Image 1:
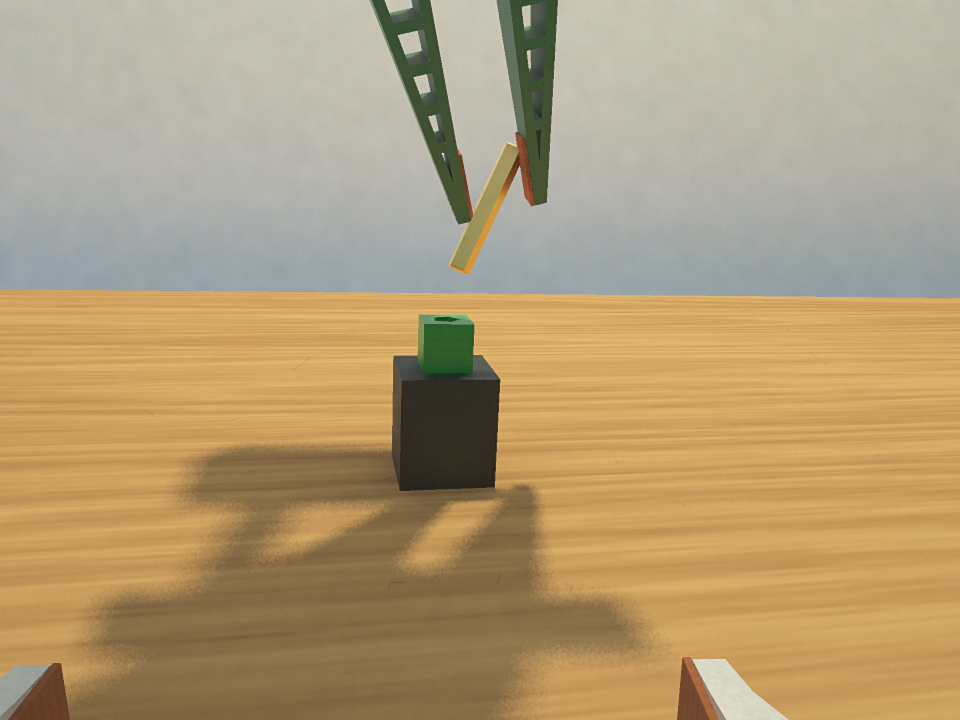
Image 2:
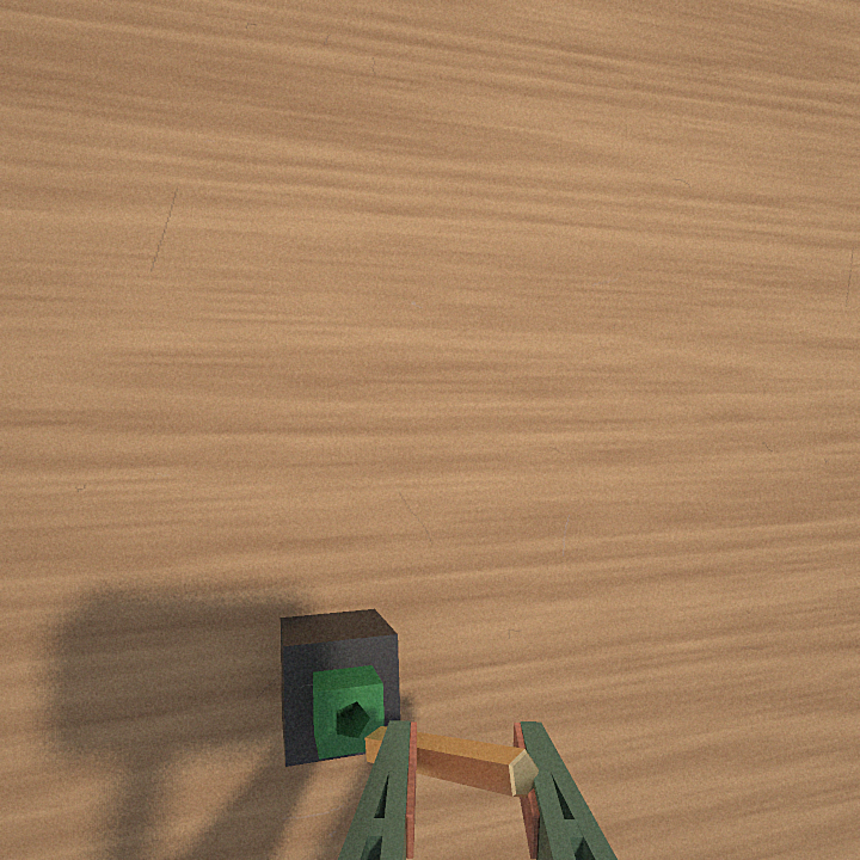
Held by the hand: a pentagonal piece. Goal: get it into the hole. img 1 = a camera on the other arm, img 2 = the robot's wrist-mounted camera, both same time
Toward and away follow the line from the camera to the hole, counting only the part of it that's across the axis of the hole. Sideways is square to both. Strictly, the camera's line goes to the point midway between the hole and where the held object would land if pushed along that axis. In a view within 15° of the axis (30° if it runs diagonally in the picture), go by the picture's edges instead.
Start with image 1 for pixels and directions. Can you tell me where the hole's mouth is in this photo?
[445, 319]
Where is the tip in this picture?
[457, 270]
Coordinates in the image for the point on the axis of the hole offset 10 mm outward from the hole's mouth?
[446, 288]
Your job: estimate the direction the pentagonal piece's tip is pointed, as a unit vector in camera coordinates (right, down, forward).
[-0.42, 0.91, -0.03]
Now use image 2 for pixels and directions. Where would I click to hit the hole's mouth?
[351, 720]
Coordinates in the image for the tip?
[376, 745]
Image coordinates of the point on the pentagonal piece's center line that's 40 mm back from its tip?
[508, 772]
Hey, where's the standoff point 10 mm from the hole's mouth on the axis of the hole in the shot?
[357, 736]
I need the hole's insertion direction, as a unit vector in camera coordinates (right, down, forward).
[-0.26, 0.10, 0.96]
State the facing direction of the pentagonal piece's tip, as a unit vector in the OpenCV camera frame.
[-0.64, 0.27, 0.72]
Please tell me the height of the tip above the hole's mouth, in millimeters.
16.2 mm
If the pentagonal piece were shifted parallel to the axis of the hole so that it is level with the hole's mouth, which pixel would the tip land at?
[365, 718]
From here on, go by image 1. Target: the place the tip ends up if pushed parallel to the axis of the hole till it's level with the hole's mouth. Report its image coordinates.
[456, 319]
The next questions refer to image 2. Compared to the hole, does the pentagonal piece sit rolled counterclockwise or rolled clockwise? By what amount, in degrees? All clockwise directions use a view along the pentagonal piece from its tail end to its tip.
clockwise, 1.5°
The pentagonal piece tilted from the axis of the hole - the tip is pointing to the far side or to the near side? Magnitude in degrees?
far side, 1.5°
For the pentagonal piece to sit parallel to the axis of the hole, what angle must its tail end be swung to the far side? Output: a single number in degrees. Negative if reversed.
1.5
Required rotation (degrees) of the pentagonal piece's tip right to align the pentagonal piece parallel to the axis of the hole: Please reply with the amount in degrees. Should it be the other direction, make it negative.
27.4
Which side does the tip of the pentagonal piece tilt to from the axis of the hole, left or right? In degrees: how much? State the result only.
left, 27.4°
